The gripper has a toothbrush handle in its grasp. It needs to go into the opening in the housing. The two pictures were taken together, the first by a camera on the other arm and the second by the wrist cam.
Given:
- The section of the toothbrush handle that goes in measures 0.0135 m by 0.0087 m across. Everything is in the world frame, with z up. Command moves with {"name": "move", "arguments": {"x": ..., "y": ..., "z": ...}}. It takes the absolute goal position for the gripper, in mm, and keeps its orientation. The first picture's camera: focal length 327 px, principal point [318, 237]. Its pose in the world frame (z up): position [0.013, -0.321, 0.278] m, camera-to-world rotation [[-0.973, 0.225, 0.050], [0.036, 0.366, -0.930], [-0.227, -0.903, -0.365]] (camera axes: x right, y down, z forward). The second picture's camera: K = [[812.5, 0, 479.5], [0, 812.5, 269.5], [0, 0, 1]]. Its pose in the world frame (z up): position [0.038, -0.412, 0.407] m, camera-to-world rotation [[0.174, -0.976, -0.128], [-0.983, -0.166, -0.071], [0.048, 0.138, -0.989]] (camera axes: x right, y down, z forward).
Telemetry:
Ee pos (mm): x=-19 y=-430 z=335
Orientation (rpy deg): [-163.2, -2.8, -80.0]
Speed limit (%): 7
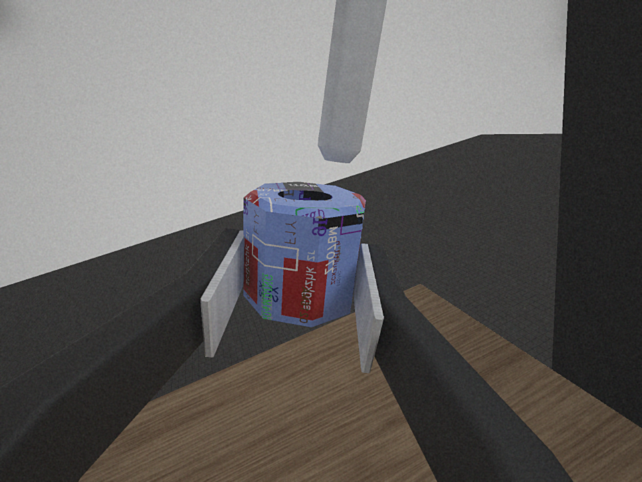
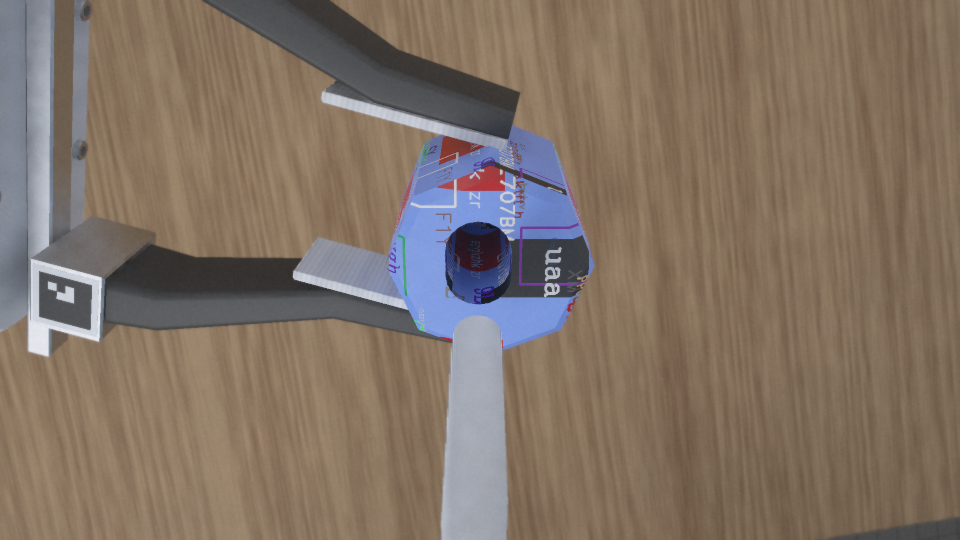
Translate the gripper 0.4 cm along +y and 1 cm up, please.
{"name": "move", "arguments": {"x": -19, "y": -426, "z": 345}}

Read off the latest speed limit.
7%
